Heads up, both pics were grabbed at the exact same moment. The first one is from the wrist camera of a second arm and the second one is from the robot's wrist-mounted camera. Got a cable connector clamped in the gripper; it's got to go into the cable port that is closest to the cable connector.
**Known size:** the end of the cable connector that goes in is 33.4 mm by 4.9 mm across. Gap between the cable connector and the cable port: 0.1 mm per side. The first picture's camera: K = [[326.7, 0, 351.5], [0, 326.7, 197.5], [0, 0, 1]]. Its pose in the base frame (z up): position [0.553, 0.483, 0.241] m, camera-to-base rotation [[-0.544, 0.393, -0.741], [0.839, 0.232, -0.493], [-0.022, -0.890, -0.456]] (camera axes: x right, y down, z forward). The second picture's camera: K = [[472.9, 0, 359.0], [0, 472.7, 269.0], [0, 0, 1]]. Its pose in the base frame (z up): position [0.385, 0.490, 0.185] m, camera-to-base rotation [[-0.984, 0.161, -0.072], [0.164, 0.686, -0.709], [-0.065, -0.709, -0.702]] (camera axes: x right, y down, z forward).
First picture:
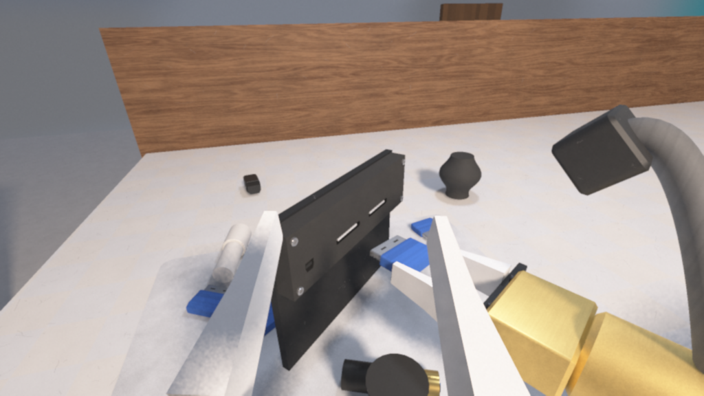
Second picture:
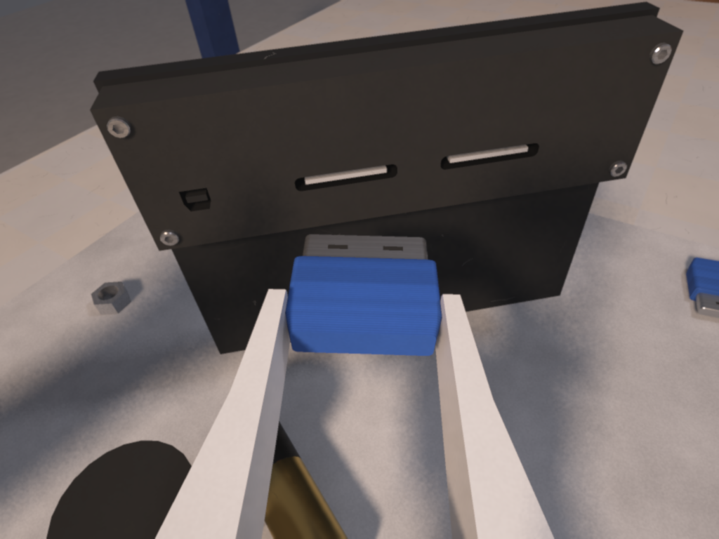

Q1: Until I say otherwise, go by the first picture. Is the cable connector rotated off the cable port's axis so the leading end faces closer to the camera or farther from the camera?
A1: farther
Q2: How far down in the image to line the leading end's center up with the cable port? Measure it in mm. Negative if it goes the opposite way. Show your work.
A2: Leading end at [384, 244], cable port at [348, 232]
Gap along the axis ≈ 31.5 mm
Pushed straight in, it lands at [349, 232]
Its miss has a component of 0.2 px down in the image
Scale that way ≈ 1.27 px/mm
Offset = 0.2 / 1.27 = 0.2 mm
Final answer: -0.2
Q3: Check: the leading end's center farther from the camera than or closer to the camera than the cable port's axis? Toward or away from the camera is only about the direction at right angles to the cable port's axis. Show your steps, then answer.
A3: The first picture: leading end at [384, 244], cable port at [348, 232]
The second picture: leading end at [365, 241], cable port at [346, 177]
Let g be the gap along the axis, d the offset away from the first picture's camera, and s the offset downward in the first picture
s ≈ 0.2 mm
In the first picture it looks 28.2 mm out along the axis: 0.88 g + 0.47 d = 28.2
In the second picture it looks 0.5 mm across the axis (right is positive): 0.69 d - 0.72 s = 0.5
Solving: g = 31.5 mm, d = 0.9 mm
Final answer: farther
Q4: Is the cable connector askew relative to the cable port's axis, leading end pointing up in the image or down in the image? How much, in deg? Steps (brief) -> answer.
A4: Leading end at [384, 244]
30 mm back along its center line: [418, 262]
If it were straight, that would be at [422, 257]
The difference has a component of 5.9 px down in the image
At about 1.45 px/mm, that's 5.9 / 1.45 = 4.1 mm
Its back end leans asin(4.1 / 30) = 8° that way, so its leading end points up in the image
Final answer: up, 8 degrees
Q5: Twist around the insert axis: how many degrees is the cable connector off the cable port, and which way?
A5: 4°, clockwise
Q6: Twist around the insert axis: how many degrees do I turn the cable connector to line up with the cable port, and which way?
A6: 4°, counterclockwise
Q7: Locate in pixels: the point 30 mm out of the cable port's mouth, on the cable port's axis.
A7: [382, 243]
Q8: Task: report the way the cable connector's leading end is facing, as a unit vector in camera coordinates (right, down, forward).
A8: [-0.72, -0.32, 0.62]
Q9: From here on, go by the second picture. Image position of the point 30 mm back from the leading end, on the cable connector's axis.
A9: [363, 328]
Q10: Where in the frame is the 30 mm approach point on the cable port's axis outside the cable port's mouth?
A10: [362, 236]
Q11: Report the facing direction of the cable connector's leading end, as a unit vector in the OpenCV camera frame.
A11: [0.03, -0.72, 0.69]
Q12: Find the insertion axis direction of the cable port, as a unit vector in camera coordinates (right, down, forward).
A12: [-0.16, -0.69, 0.71]
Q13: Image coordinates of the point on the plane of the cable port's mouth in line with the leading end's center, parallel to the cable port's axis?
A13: [348, 179]
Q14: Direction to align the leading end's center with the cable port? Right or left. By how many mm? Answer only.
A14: left, 0.5 mm
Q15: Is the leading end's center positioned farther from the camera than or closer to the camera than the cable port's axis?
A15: farther
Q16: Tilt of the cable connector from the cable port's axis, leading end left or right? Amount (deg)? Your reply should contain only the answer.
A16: right, 11 degrees
